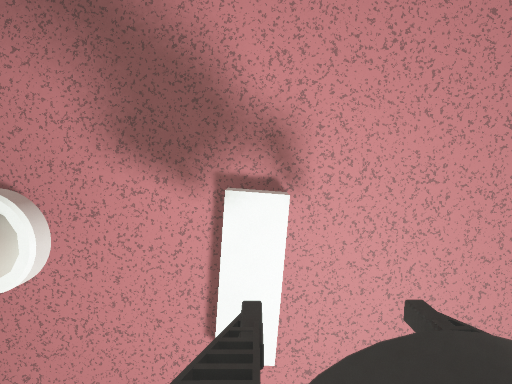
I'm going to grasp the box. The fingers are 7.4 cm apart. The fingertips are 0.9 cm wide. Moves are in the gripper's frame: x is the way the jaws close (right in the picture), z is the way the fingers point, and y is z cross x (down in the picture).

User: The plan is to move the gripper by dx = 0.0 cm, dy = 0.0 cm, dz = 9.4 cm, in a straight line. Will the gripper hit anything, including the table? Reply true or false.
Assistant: true

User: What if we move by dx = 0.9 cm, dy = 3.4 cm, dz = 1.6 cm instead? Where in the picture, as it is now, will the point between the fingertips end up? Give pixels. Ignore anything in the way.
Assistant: (338, 350)

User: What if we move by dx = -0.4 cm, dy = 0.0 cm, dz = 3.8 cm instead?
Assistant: (311, 280)

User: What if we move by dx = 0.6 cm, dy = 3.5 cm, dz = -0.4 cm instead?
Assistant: (344, 378)

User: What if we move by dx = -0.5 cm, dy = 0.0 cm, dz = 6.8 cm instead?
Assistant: (301, 263)

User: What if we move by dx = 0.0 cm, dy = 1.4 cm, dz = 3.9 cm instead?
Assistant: (316, 299)

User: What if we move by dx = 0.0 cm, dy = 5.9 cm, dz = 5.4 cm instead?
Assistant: (310, 347)

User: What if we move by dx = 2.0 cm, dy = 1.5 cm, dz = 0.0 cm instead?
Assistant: (369, 337)

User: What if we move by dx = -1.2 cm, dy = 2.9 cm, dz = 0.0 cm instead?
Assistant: (308, 362)
